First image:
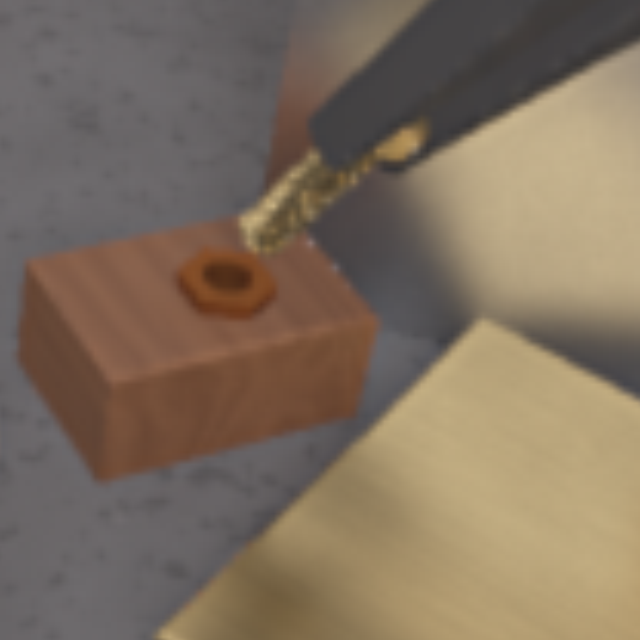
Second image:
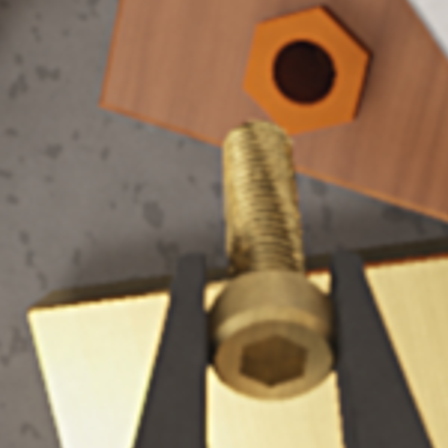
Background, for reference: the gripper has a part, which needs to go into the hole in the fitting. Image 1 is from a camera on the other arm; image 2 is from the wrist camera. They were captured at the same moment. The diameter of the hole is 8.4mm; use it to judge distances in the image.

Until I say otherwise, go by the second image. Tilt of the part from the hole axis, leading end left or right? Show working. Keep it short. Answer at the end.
Leading end at (257, 146)
30 mm back along its center line: (271, 334)
If it were straight, that would be at (155, 220)
The difference has a component of 102.3 px right
At about 9.91 px/mm, that's 102.3 / 9.91 = 10.3 mm
Its rear end leans asin(10.3 / 30) = 20° that way, so its leading end points left
Answer: Left
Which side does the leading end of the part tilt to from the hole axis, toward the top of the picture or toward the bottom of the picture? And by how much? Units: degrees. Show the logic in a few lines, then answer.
Leading end at (257, 146)
30 mm back along its center line: (271, 334)
If it were straight, that would be at (155, 220)
The difference has a component of 113.4 px toward the bottom of the picture
At about 10.01 px/mm, that's 113.4 / 10.01 = 11.3 mm
Its rear end leans asin(11.3 / 30) = 22° that way, so its leading end points toward the top of the picture
Answer: Up, 22°
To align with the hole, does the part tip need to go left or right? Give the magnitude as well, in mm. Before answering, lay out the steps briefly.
Leading end at (257, 146), hole at (303, 72)
Gap along the axis ≈ 12.7 mm
Pushed straight in, it lands at (290, 122)
Its miss has a component of 12.1 px left
Scale that way ≈ 7.83 px/mm
Offset = 12.1 / 7.83 = 1.5 mm
Answer: Right, 1.5 mm
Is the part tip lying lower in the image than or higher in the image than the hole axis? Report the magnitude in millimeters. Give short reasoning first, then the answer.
Leading end at (257, 146), hole at (303, 72)
Gap along the axis ≈ 12.7 mm
Pushed straight in, it lands at (290, 122)
Its miss has a component of 50.9 px toward the bottom of the picture
Scale that way ≈ 7.96 px/mm
Offset = 50.9 / 7.96 = 6.4 mm
Answer: Lower, 6.4 mm
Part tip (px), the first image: (258, 237)
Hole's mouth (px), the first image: (227, 276)
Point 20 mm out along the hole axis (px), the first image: (245, 175)
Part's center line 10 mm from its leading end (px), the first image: (299, 198)
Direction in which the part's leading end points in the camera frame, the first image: [-0.57, 0.53, 0.63]
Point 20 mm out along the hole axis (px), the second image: (250, 106)
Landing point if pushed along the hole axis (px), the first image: (246, 301)
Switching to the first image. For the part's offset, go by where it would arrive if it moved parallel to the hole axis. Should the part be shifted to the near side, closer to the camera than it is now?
No
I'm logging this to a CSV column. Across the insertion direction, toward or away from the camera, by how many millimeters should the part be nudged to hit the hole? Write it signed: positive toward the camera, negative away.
-5.5
